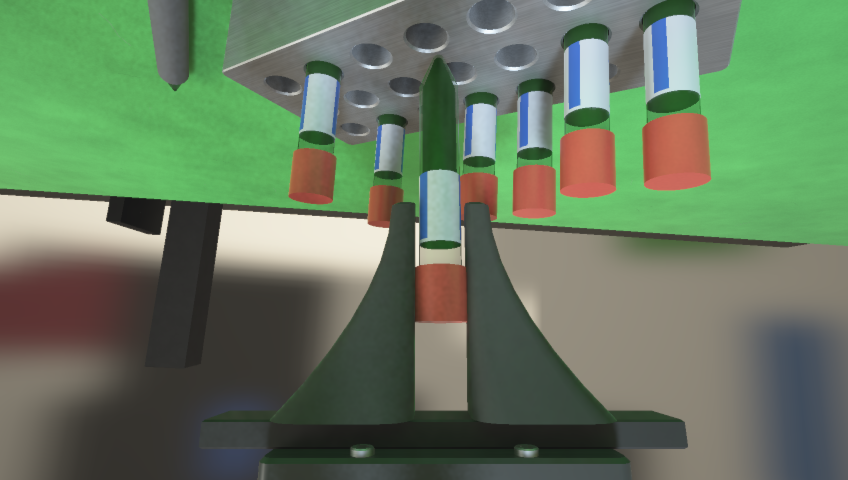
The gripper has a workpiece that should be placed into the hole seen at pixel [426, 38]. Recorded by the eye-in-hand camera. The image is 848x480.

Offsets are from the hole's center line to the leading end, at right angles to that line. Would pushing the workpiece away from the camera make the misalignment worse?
Yes

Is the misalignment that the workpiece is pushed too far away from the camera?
Yes

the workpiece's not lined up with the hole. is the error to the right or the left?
to the right

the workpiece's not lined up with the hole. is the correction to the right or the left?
to the left

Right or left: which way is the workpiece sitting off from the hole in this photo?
right

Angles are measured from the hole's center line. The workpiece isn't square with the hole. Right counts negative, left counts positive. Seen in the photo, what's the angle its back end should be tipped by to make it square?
3°

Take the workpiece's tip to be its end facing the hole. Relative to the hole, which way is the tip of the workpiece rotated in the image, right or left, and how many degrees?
Left, 3 degrees

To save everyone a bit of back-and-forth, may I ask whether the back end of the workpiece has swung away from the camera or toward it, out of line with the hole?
Toward

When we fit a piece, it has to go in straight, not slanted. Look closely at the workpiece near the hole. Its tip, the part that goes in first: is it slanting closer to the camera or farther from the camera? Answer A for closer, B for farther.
B
